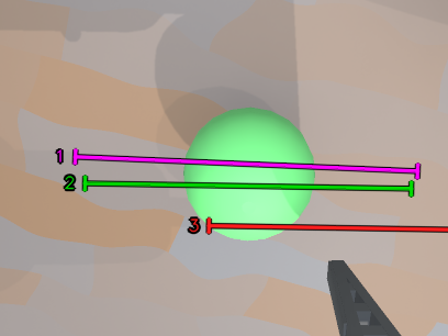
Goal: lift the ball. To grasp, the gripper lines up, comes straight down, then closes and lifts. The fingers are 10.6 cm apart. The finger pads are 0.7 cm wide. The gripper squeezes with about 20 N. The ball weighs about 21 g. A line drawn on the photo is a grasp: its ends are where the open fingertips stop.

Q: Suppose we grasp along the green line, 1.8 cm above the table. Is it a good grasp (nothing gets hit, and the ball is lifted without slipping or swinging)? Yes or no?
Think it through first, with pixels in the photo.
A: Open fingertips: (85, 183) and (411, 188)
Way in: clear.
The fingers overlap it by 2.3 cm from their tips.
Width at the pads: 3.9 cm
Once gripped, the pads press on it about 10° from head-on.
Weight: about 21 g
Center of mass: (249, 172), 0.6 cm horizontally from the middle of where it's gripped
The pads can hold that.
Answer: Yes
